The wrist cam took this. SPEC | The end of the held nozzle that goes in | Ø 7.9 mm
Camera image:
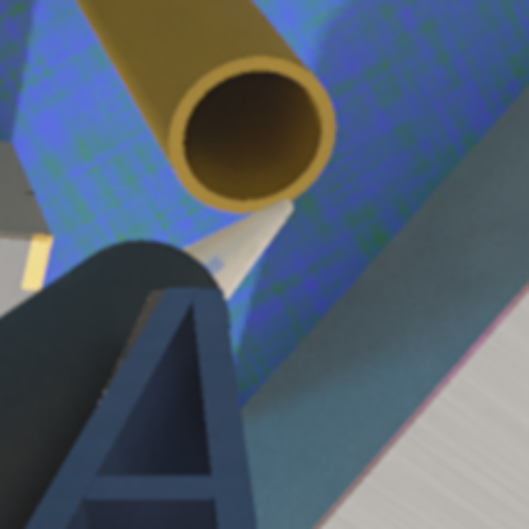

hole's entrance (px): x=253, y=136
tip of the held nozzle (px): x=284, y=207
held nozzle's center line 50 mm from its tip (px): x=140, y=327
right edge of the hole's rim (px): x=322, y=124
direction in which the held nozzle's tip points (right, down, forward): [0.00, -0.08, 1.00]
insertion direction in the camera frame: [-0.44, -0.29, 0.85]
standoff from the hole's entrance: 1.0 cm
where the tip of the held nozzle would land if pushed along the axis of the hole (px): x=259, y=169
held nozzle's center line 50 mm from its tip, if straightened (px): x=444, y=445
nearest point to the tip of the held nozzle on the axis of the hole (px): x=278, y=172
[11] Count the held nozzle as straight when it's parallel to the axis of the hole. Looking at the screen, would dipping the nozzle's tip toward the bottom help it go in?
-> No
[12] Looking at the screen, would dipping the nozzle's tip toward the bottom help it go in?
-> No
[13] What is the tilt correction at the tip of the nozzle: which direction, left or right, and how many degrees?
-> Left, 25°
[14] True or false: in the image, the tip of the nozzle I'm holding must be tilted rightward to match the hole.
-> False
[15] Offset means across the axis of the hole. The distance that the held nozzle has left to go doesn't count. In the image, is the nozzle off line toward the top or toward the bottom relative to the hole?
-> Toward the bottom
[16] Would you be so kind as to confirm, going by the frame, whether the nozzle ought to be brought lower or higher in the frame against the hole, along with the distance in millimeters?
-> Higher, 4 mm
